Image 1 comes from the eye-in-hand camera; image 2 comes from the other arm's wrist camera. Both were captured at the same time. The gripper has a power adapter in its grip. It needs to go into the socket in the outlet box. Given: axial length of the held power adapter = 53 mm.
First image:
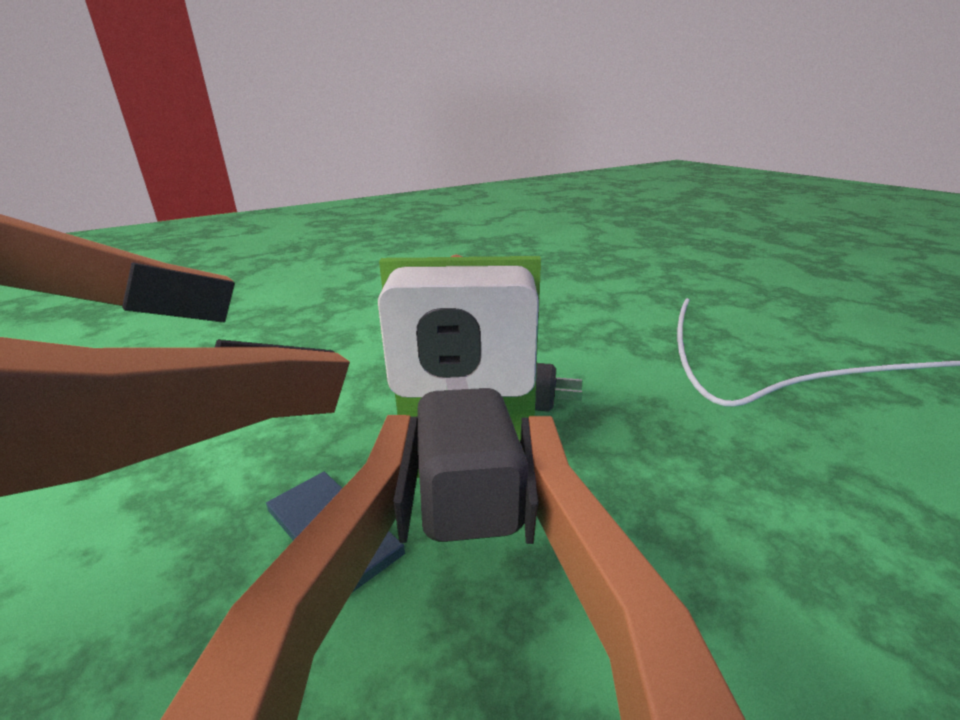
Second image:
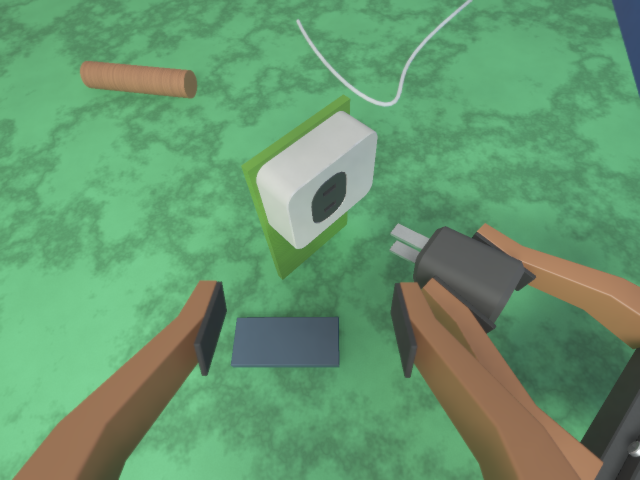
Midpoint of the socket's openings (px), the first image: [449, 344]
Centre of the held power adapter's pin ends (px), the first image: [456, 397]
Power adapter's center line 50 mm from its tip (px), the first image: [474, 497]
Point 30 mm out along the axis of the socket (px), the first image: [442, 386]
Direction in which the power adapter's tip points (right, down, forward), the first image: [-0.14, -0.37, 0.92]
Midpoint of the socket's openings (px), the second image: [329, 198]
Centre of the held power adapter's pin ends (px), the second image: [393, 237]
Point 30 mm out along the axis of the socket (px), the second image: [376, 235]
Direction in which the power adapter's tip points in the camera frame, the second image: [-0.78, -0.45, 0.44]
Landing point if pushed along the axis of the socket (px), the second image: [336, 193]
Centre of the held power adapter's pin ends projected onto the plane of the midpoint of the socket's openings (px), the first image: [461, 345]
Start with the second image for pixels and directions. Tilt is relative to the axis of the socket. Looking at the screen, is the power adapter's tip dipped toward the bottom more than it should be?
Yes
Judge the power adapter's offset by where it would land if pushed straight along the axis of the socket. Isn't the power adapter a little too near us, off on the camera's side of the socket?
No
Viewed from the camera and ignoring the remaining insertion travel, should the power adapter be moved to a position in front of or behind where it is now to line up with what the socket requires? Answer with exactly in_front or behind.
in_front
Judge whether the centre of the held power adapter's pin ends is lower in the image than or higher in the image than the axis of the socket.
Higher
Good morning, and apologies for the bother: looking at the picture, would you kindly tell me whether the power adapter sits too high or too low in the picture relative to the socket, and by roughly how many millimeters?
Too high, by 4 mm
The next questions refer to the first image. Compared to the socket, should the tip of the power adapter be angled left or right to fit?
Right.
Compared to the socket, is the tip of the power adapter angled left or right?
Left.
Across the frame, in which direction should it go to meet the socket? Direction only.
left
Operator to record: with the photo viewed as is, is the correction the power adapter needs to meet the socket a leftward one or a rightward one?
Leftward
